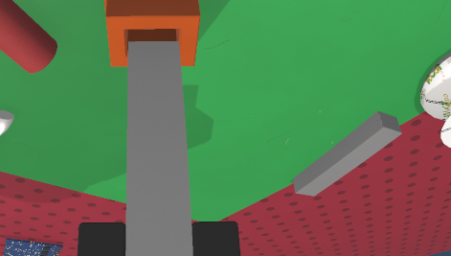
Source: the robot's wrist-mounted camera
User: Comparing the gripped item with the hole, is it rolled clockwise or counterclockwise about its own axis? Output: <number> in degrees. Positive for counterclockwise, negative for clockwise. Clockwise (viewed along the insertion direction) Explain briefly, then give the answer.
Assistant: Across its leading end, its midline runs from (128, 52) to (178, 51)
Matched to the hole, that would run from (128, 52) to (178, 51)
So it's rolled about 0°
Final answer: 0
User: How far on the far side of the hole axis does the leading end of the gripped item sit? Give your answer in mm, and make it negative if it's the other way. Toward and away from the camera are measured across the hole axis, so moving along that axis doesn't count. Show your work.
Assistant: Leading end at (153, 51), hole at (153, 43)
Gap along the axis ≈ 3.7 mm
Pushed straight in, it lands at (153, 43)
Its miss has a component of 0.1 px away from the camera
Scale that way ≈ 2.19 px/mm
Offset = 0.1 / 2.19 = 0.0 mm
Final answer: 0.0
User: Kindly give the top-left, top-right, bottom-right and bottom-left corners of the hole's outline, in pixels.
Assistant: (126, 31), (179, 30), (178, 55), (127, 55)
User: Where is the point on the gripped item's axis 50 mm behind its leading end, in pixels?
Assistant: (157, 199)
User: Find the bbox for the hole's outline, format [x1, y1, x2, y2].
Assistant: [126, 30, 179, 55]
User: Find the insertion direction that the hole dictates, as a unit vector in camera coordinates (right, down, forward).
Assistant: [0.01, -0.89, 0.46]
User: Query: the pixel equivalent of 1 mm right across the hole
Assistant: 3.2
